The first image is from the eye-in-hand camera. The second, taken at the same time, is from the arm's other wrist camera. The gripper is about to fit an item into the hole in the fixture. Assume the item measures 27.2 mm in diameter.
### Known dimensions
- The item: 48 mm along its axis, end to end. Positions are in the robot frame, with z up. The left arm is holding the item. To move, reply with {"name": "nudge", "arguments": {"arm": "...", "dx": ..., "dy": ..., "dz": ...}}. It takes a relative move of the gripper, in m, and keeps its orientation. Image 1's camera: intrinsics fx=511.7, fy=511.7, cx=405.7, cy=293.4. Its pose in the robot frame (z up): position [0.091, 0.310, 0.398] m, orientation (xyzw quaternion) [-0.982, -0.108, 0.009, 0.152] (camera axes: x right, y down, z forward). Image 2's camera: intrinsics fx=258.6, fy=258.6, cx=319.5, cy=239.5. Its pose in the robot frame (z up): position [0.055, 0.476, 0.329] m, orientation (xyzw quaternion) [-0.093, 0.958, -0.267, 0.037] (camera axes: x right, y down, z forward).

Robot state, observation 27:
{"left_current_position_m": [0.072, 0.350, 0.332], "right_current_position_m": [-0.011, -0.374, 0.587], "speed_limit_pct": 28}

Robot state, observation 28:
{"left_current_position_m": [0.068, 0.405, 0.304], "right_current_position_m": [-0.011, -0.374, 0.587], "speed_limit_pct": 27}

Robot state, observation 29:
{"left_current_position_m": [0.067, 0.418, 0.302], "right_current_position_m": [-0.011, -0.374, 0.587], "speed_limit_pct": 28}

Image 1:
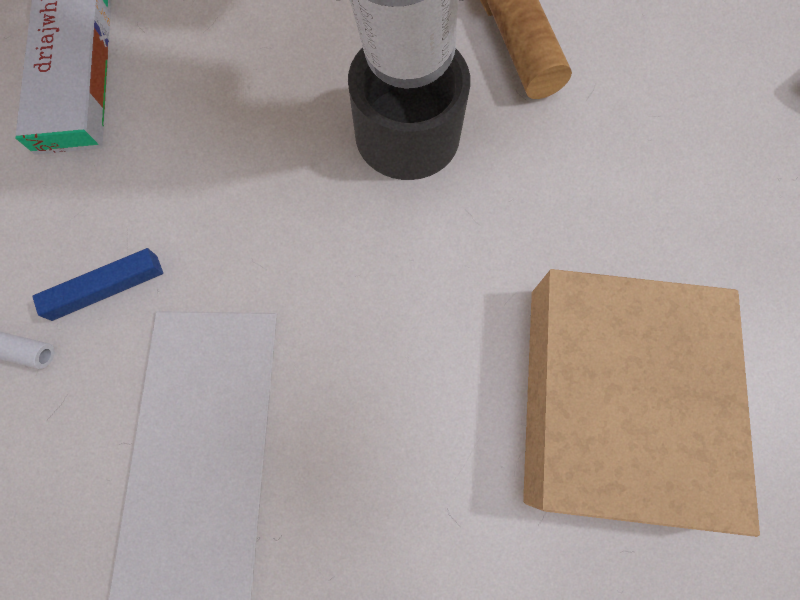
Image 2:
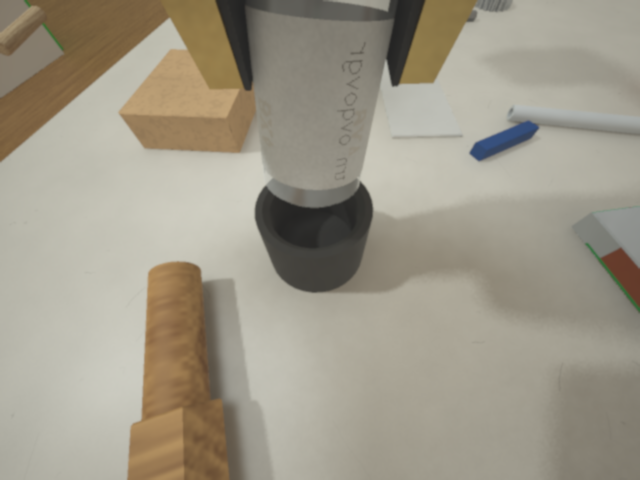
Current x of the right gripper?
-0.011

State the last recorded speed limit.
28%

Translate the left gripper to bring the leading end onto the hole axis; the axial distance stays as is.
{"name": "nudge", "arguments": {"arm": "left", "dx": 0.000, "dy": -0.001, "dz": 0.000}}

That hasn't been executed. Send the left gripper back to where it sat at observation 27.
{"name": "nudge", "arguments": {"arm": "left", "dx": 0.005, "dy": -0.068, "dz": 0.030}}
